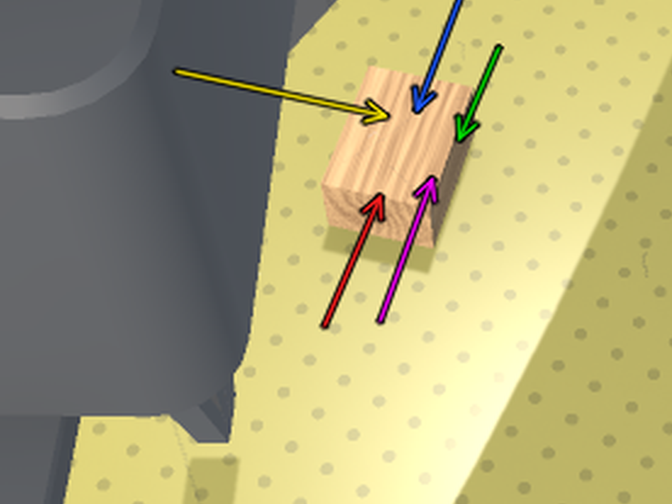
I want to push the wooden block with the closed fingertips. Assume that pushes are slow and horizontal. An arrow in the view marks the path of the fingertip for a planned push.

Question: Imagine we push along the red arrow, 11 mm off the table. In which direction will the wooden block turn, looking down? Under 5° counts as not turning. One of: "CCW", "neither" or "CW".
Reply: neither
